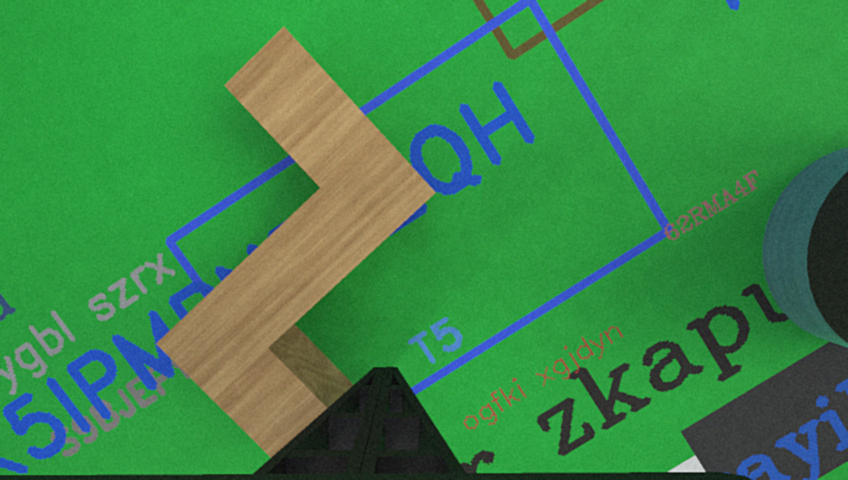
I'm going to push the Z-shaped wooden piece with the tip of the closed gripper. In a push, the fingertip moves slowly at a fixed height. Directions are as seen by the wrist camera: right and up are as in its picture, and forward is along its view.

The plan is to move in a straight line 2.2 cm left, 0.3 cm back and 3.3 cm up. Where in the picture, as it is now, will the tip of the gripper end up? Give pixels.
[301, 255]

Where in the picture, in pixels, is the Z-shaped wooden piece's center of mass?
[305, 262]

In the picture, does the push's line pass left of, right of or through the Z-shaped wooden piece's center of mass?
Through it

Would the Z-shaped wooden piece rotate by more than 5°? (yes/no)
no
